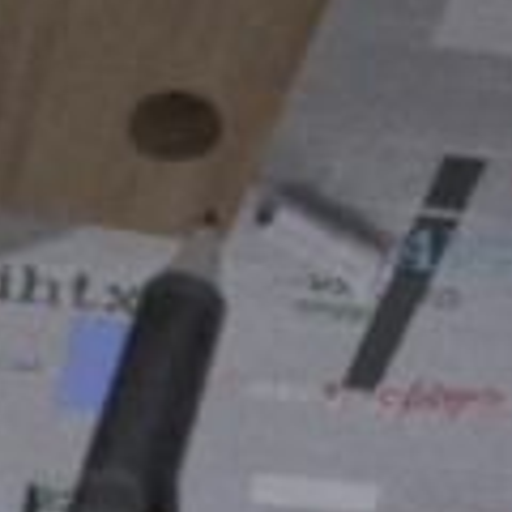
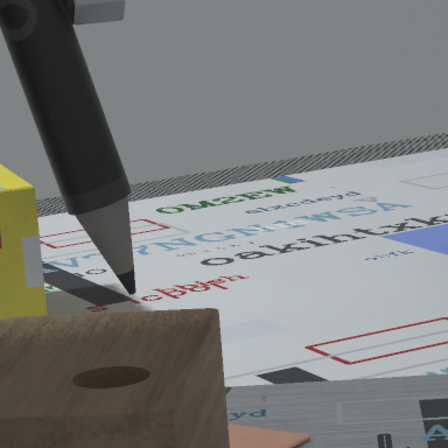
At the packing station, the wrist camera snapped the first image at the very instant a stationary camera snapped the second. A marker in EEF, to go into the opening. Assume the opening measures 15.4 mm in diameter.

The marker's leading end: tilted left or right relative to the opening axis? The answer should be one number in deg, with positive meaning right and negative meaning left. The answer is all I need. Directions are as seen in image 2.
14.3
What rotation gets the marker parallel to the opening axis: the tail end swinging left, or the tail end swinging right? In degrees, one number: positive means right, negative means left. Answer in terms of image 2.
14.3
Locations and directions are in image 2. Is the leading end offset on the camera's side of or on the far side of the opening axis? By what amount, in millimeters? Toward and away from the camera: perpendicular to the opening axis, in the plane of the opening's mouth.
Camera's side, 2.0 mm
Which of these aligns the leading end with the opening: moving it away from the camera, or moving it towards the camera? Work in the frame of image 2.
Away
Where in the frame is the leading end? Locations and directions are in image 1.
[212, 212]
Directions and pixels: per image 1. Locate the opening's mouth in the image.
[174, 127]
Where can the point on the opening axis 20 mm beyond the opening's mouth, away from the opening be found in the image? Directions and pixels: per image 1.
[176, 217]
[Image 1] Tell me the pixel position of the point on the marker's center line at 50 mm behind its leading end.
[129, 475]
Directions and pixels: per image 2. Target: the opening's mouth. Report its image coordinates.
[110, 377]
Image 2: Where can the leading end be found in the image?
[132, 293]
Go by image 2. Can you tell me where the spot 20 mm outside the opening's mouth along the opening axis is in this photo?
[101, 277]
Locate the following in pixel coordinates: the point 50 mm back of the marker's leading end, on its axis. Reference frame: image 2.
[44, 48]
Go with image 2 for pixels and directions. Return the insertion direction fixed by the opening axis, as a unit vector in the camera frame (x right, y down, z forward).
[0.08, 0.98, 0.19]
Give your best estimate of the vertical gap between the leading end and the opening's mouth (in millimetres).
16.7 mm
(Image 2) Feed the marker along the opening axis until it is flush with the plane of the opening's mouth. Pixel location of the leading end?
[140, 377]
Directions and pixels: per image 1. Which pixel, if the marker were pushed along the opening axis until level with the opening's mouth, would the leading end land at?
[209, 138]
